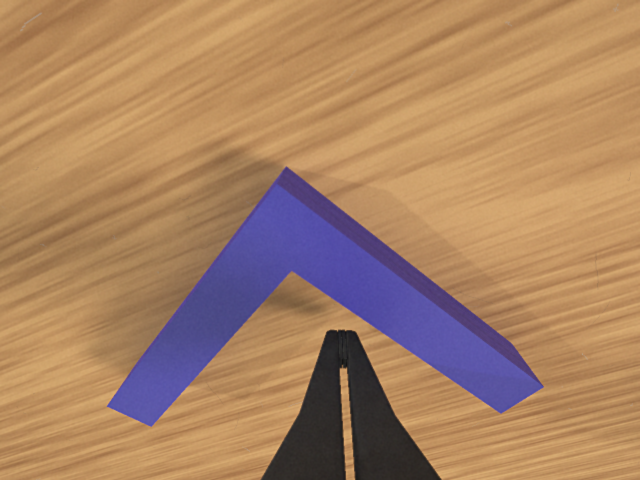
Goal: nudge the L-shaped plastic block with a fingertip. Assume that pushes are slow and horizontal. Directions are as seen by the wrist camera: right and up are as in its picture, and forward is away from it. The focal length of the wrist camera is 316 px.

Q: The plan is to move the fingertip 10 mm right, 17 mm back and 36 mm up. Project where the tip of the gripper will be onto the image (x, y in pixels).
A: [368, 255]

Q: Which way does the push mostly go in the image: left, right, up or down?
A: up

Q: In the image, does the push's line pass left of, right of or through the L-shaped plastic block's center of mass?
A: Right of it

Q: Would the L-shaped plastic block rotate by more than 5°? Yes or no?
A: Yes
